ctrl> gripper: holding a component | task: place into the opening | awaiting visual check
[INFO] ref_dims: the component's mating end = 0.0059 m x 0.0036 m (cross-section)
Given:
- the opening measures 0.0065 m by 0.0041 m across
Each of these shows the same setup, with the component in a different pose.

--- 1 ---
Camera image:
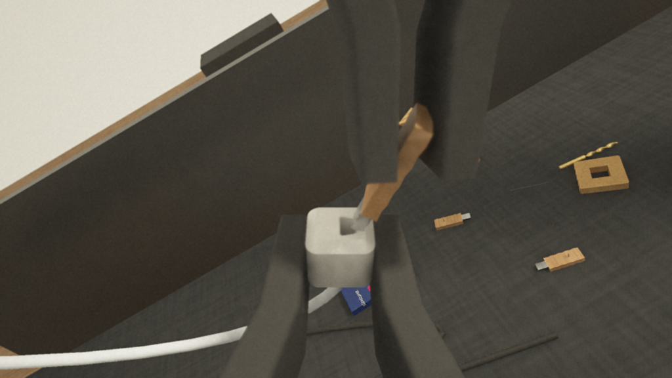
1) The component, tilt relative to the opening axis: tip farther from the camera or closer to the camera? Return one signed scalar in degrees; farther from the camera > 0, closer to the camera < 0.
0

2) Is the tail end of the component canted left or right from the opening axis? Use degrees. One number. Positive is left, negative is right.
-21

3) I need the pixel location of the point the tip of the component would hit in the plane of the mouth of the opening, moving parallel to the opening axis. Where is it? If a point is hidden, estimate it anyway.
[358, 225]

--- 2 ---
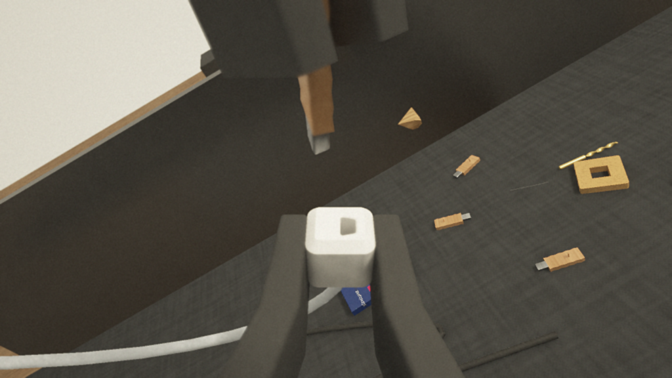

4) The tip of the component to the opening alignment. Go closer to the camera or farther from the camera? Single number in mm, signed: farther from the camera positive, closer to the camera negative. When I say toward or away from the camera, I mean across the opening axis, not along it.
2.0

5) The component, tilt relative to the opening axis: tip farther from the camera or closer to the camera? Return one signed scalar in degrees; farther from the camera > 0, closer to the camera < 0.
10

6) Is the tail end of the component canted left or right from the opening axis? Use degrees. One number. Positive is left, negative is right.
2

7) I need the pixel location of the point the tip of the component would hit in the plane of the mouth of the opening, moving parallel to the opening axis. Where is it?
[322, 231]

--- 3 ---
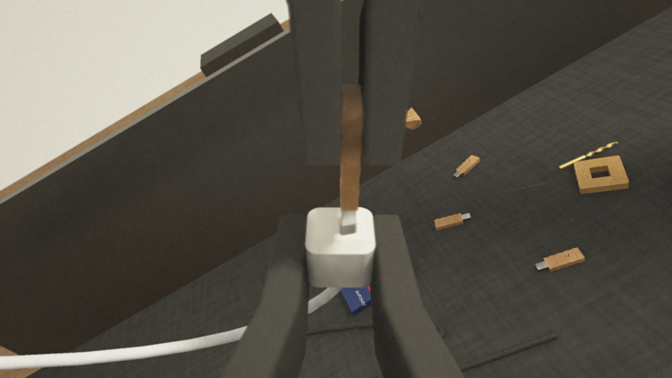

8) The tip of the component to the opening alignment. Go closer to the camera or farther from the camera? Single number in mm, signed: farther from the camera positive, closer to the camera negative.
0.0

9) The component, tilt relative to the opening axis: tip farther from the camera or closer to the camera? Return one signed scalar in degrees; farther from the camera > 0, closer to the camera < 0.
0

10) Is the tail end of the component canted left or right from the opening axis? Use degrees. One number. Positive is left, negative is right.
0

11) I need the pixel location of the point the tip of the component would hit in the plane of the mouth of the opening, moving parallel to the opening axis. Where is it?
[348, 225]

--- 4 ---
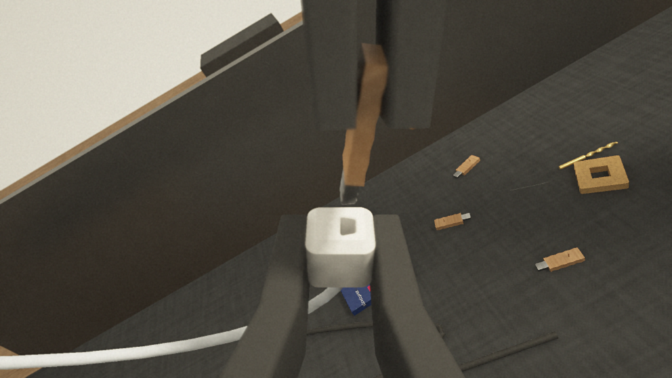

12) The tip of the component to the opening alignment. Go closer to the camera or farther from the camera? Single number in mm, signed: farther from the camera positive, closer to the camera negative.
2.5

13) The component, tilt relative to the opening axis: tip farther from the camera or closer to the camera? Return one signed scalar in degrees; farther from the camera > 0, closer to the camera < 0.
-3

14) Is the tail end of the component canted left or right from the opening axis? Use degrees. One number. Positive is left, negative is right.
-7

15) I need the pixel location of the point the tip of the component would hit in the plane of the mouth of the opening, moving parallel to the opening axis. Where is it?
[347, 232]

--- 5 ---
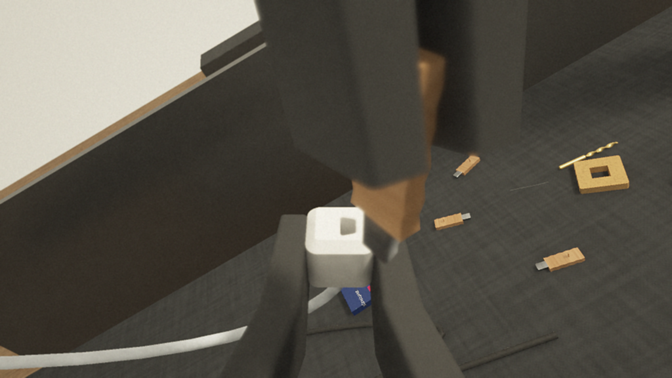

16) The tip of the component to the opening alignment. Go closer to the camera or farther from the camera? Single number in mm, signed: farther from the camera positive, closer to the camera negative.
26.3

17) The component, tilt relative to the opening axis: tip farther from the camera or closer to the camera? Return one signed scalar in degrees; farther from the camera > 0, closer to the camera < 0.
-1

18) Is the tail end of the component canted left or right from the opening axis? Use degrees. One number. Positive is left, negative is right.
1

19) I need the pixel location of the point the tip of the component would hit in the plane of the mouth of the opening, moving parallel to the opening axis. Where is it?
[372, 322]

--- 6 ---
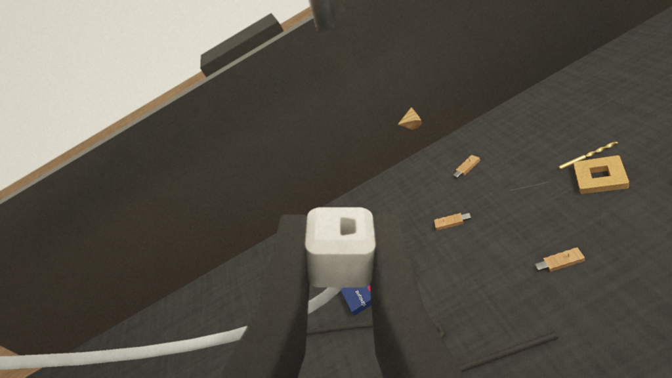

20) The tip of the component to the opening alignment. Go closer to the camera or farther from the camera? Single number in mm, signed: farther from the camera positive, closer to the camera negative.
1.3

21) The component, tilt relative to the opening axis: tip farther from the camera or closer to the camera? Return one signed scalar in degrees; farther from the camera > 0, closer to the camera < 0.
1

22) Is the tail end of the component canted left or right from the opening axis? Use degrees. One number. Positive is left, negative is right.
15

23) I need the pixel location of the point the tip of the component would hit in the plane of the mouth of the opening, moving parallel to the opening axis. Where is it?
[334, 228]

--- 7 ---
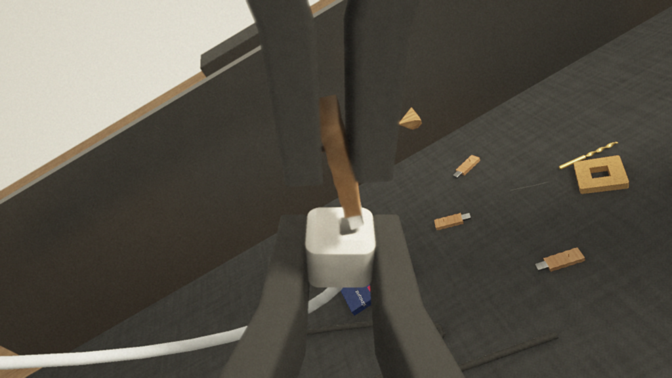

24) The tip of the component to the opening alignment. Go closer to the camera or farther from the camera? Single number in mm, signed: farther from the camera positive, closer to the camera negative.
-0.2

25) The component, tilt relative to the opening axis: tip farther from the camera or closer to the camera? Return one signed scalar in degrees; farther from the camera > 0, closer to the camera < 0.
5

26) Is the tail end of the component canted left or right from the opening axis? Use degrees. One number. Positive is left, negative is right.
11

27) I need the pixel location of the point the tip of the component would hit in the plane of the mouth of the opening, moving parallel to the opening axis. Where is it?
[356, 225]
